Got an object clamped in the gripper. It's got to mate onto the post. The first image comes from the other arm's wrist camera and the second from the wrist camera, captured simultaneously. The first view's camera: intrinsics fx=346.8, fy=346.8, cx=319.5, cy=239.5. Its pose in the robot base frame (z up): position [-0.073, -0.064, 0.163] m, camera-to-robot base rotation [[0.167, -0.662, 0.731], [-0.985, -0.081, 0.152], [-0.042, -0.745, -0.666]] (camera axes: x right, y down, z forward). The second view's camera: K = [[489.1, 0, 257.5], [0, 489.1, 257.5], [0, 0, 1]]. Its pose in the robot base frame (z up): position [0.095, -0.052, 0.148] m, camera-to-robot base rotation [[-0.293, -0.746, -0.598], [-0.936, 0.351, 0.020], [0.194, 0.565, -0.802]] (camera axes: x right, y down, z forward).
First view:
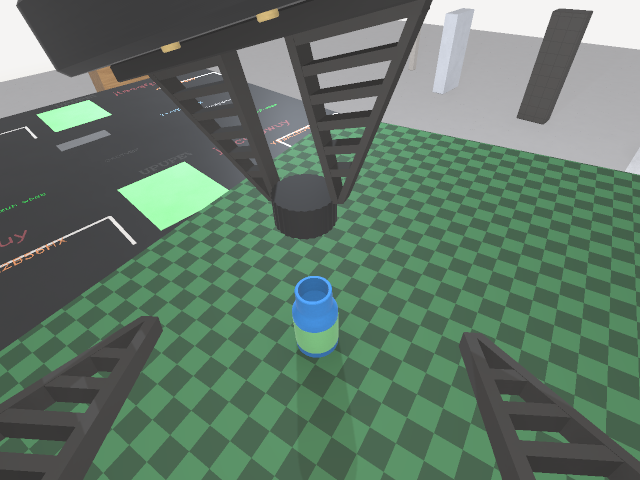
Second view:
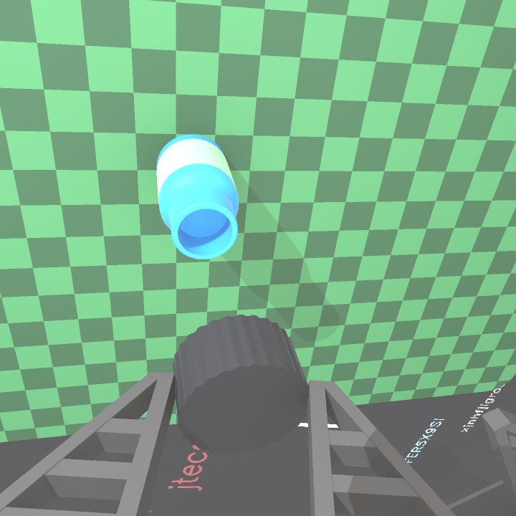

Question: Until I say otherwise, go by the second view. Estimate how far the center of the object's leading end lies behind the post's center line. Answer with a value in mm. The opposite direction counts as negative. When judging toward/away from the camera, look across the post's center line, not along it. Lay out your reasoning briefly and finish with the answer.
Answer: The second view: leading end at [233, 360], post at [205, 232]
The first view: leading end at [305, 218], post at [313, 289]
Let g be the gap along the axis, d the offset away from the second view's camera, and s the offset to the right in the second view
s ≈ 0.4 mm
In the second view it looks 25.0 mm out along the axis: 0.53 g + 0.85 d = 25.0
In the first view it looks 26.2 mm out along the axis: 0.65 g - 0.69 d - 0.32 s = 26.2
Solving: g = 43.2 mm, d = 2.5 mm
Answer: 2.5
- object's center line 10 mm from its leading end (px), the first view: [304, 196]
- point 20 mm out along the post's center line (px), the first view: [310, 258]
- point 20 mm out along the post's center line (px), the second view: [214, 279]
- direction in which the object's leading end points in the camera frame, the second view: [-0.21, -0.56, 0.80]
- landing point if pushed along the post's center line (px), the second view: [208, 239]
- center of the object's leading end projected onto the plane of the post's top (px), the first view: [312, 293]
